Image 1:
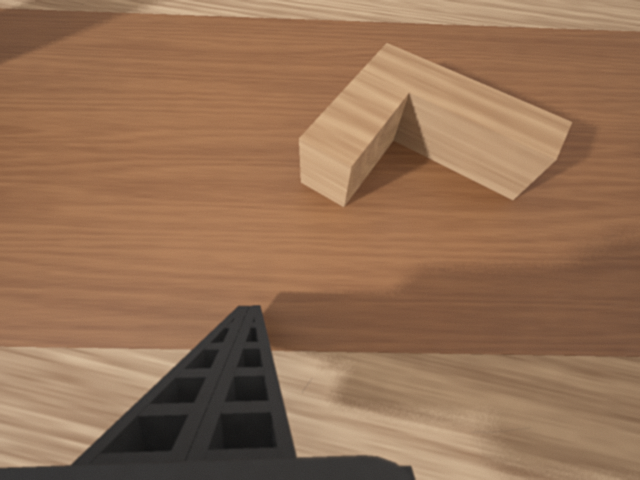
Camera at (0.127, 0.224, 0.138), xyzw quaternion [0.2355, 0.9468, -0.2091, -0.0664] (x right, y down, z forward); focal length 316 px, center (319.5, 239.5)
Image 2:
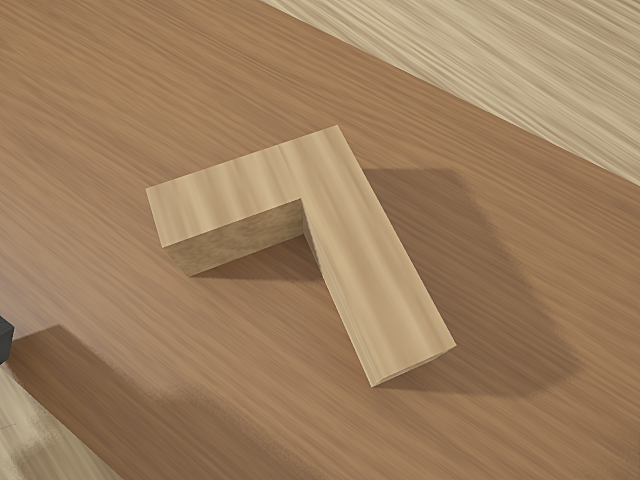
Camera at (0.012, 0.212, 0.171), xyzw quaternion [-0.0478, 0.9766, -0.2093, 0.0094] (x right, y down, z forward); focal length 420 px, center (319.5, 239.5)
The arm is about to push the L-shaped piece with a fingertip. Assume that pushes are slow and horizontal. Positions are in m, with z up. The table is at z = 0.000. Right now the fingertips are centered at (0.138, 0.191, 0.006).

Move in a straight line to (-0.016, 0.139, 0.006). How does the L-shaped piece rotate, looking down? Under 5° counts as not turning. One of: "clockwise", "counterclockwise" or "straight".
counterclockwise
